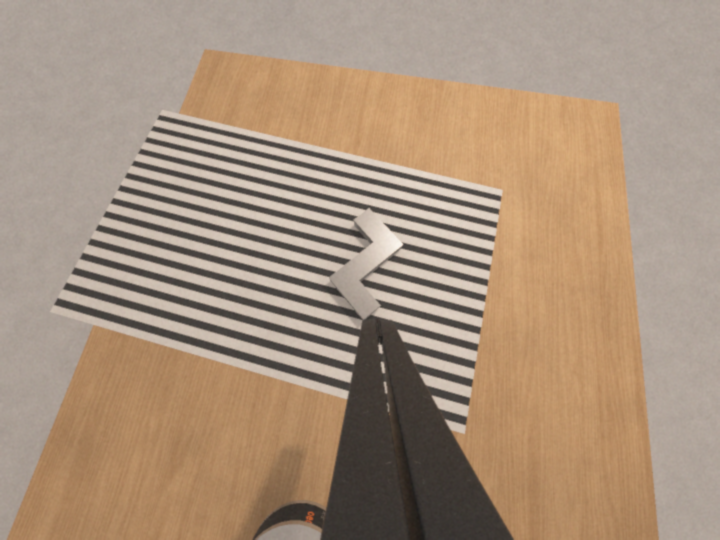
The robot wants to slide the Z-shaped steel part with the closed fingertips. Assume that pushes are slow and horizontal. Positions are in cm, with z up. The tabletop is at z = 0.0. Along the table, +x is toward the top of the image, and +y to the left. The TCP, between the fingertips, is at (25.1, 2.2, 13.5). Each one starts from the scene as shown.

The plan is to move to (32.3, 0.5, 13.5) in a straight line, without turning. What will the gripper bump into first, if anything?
Nothing

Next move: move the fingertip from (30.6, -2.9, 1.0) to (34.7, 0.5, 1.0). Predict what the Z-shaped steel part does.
It slides, and turns counterclockwise by about 20° (seen from above).

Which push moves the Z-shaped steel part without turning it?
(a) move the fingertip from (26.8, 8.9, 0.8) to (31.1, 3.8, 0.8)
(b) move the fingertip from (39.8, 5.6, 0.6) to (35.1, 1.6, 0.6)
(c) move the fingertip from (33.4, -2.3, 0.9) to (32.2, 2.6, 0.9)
(a)

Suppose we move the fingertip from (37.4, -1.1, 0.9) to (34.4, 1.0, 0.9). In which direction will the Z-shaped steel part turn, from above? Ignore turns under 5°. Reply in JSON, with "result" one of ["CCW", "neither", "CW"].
{"result": "neither"}

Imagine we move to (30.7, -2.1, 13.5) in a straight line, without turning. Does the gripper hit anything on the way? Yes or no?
No
